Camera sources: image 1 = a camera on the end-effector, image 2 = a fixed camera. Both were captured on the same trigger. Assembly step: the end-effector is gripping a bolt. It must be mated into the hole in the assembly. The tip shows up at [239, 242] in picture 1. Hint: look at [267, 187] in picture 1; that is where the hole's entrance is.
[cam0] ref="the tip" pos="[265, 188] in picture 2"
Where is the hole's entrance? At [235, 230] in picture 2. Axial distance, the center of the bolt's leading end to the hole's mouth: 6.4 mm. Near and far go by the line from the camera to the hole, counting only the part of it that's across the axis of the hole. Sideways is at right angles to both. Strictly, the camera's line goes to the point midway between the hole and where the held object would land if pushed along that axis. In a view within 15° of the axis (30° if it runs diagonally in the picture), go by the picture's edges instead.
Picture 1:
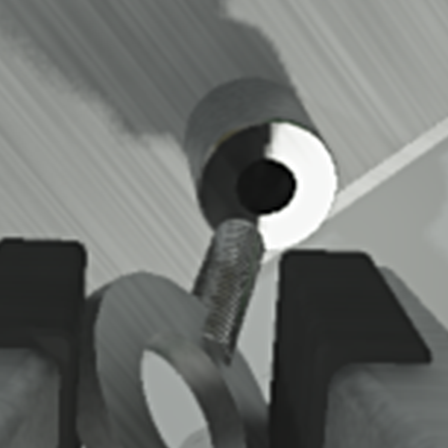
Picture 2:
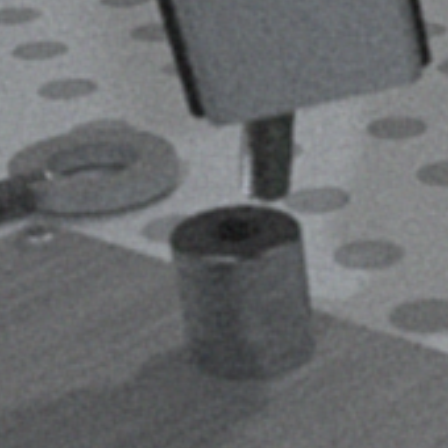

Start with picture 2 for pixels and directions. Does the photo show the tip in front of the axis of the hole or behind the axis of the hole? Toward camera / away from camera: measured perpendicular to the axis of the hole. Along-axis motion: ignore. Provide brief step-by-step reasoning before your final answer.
Picture 2: tip at [265, 188], hole at [235, 230]
Picture 1: tip at [239, 242], hole at [267, 187]
Let g be the gap along the axis, d the offset away from picture 2's camera, and s the offset to the right in picture 2
s ≈ 4.1 mm
In picture 2 it looks 4.5 mm out along the axis: 0.91 g + 0.41 d = 4.5
In picture 1 it looks -4.9 mm across the axis (right is positive): 0.88 d - 0.48 s = -4.9
Solving: g = 6.4 mm, d = -3.3 mm
Answer: In front

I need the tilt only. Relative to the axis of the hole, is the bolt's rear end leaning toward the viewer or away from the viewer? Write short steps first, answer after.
If it were straight, the bolt would be seen about 67° from end-on
It's seen about 52° from end-on
Its rear end leans 67 - 52 = 15° toward the viewer, so its tip points away from the viewer
Answer: Toward

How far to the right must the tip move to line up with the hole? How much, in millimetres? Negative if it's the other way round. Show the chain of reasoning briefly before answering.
Tip at [265, 188], hole at [235, 230]
Gap along the axis ≈ 6.4 mm
Pushed straight in, it lands at [271, 238]
Its miss has a component of 35.1 px to the right
Scale that way ≈ 8.5 px/mm
Offset = 35.1 / 8.5 = 4.1 mm
Answer: -4.1

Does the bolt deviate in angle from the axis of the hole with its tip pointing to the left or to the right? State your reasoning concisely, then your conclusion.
Tip at [265, 188]
10 mm back along its center line: [268, 119]
If it were straight, that would be at [254, 107]
The difference has a component of 12.4 px to the right
At about 8.94 px/mm, that's 12.4 / 8.94 = 1.4 mm
Its rear end leans asin(1.4 / 10) = 8° that way, so its tip points to the left
Answer: Left
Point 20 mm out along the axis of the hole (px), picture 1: [297, 263]
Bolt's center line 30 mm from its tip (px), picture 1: [180, 411]
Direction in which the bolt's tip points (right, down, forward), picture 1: [0.26, -0.46, 0.85]
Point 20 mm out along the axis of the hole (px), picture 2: [211, 70]
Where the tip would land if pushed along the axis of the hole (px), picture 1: [232, 219]

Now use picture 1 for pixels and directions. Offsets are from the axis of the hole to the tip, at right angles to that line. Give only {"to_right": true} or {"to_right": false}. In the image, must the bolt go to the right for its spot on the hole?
{"to_right": true}

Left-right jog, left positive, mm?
-4.8 mm
